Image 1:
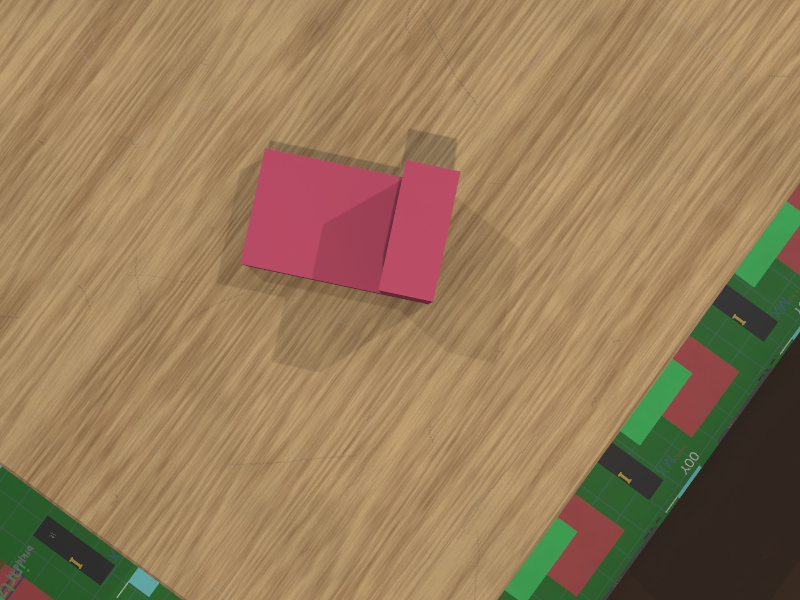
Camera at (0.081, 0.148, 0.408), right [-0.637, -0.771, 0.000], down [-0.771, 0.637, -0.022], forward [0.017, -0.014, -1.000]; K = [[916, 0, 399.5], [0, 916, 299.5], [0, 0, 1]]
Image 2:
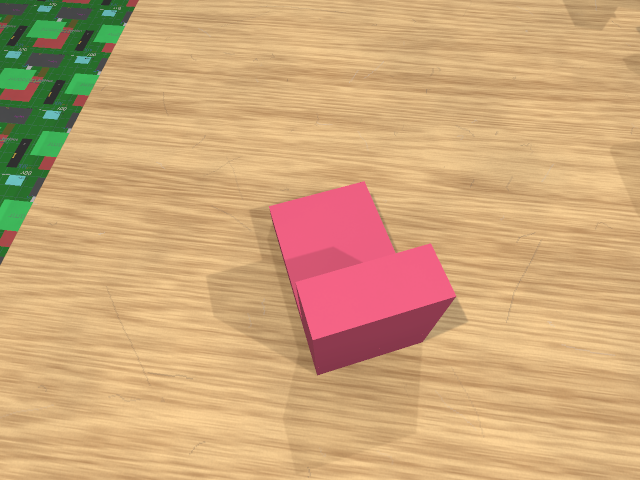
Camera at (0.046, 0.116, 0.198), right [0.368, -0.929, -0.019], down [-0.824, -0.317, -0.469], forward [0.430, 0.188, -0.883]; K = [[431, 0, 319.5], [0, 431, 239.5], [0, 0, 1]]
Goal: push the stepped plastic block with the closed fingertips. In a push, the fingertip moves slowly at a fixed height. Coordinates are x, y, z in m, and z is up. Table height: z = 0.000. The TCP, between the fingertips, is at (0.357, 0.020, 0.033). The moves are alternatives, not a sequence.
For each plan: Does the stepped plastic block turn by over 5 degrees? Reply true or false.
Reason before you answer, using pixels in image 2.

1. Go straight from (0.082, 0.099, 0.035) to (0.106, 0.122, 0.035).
Center of mass: (352, 285)
Path: (406, 383) to (368, 301)
The line of the push goes through the center of mass.
That leaves almost no lever to turn it.
Answer: false

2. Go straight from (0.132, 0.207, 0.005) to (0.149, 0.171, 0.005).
Center of mass: (352, 285)
Path: (224, 222) to (301, 216)
Looking along the push, its line passes 0.046 m left of the center of mass.
Pushing on the left turns it clockwise.
Answer: true
